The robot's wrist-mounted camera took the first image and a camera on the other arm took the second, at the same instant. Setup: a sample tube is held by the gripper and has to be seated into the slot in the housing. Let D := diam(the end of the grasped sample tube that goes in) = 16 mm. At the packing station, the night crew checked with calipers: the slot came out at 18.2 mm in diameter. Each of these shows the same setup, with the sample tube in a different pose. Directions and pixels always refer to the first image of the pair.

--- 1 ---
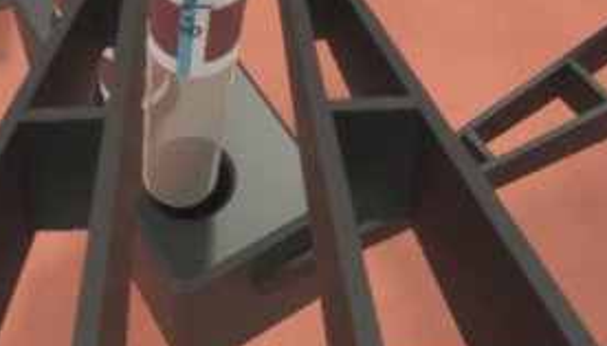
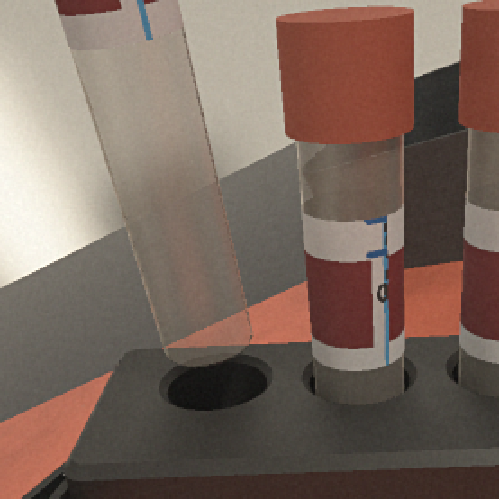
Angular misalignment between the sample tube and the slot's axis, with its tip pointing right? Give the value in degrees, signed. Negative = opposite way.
-6
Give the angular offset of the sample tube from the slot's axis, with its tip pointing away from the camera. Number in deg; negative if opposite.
+2
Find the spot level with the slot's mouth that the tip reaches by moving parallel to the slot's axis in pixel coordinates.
(180, 186)

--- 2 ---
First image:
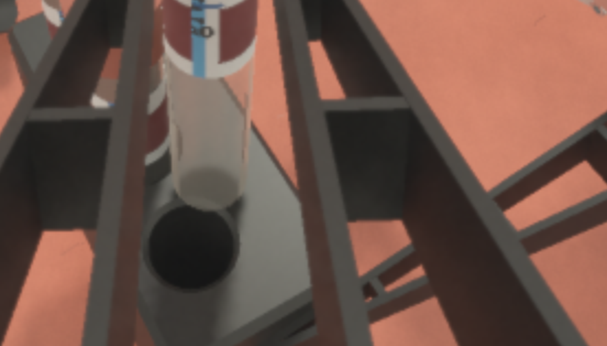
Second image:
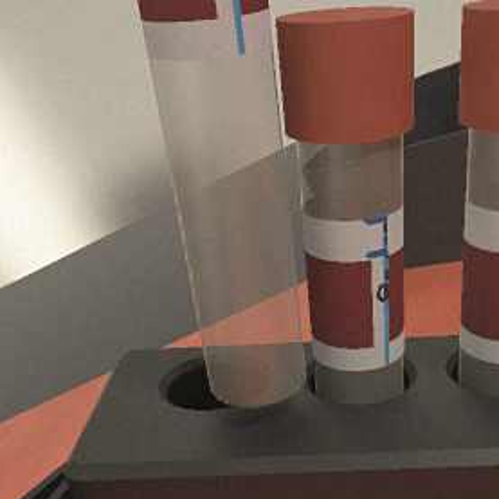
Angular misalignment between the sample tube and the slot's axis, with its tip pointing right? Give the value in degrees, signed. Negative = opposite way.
-2
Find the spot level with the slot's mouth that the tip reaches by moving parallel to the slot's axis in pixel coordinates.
(210, 186)

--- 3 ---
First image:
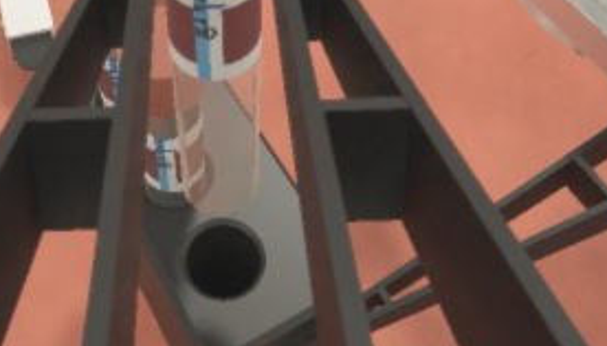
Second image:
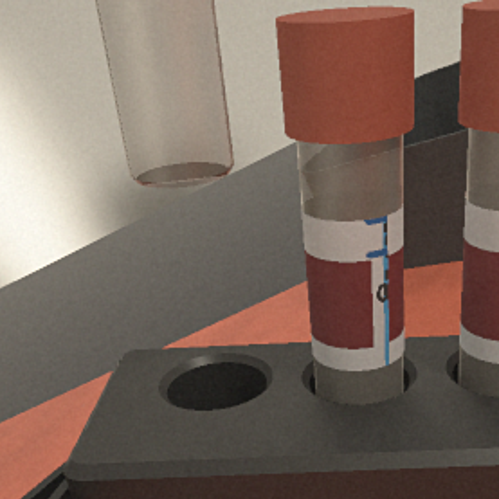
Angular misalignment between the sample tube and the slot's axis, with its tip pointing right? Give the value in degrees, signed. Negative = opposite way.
0
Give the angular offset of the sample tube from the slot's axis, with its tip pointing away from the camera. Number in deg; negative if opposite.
0
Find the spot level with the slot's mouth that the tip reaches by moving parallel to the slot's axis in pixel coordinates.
(223, 258)

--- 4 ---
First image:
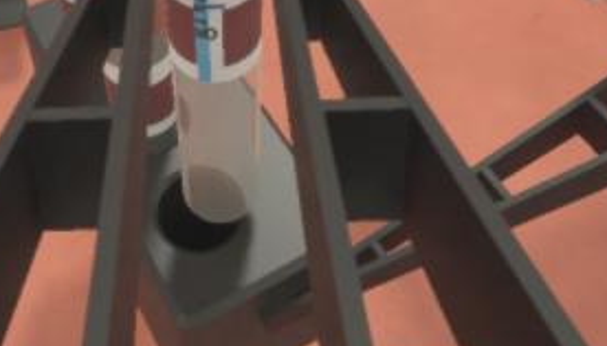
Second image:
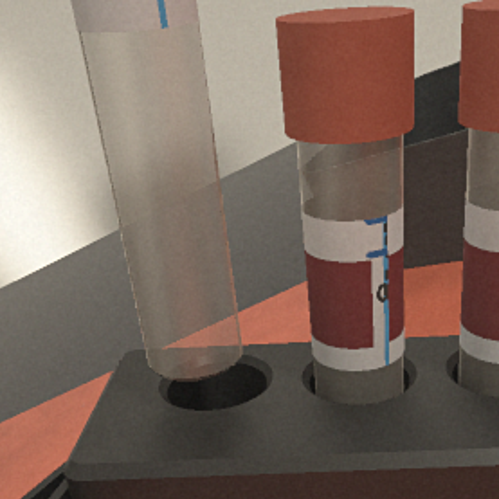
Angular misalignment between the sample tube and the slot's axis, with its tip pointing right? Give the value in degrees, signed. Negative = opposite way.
0
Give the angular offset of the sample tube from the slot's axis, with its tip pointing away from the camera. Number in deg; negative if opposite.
0
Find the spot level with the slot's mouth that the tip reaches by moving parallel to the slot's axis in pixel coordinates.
(221, 204)

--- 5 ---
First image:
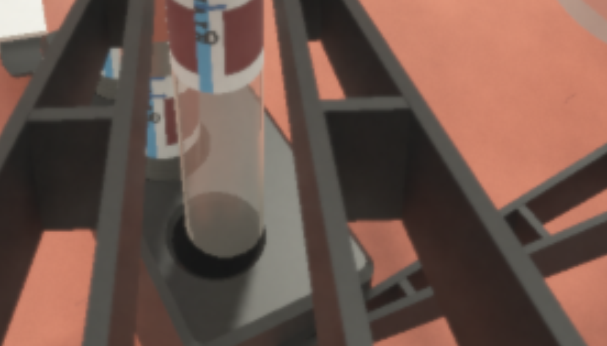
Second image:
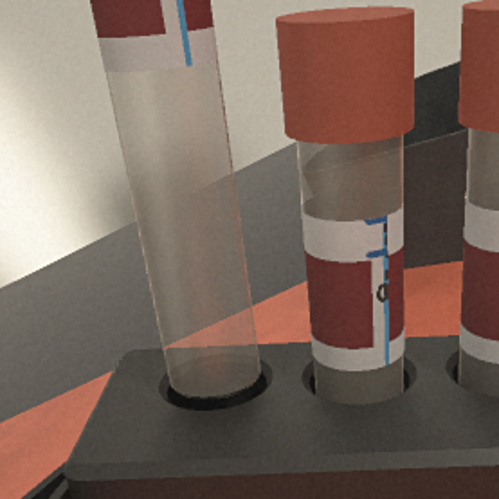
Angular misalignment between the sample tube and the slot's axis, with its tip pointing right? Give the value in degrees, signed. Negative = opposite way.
+1
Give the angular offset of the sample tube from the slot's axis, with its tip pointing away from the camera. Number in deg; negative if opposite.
+2
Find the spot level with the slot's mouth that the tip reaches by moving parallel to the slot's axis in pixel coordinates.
(225, 227)

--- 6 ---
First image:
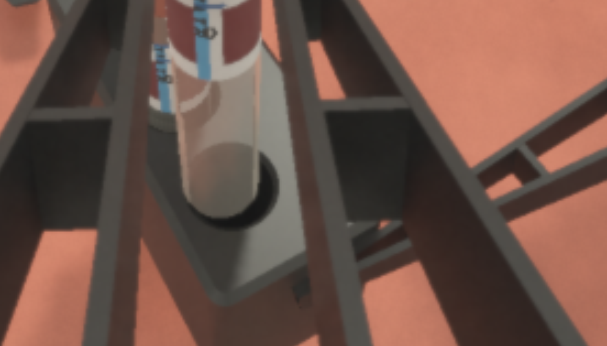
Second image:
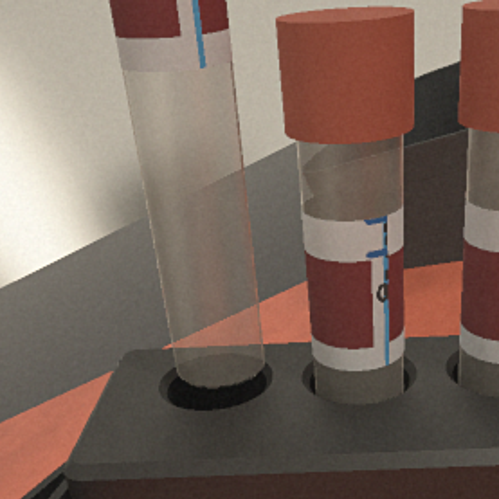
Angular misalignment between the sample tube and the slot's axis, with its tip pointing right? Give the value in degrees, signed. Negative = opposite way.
0
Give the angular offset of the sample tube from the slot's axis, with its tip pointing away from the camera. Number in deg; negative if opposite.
0
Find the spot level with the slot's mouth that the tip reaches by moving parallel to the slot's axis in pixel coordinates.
(220, 186)
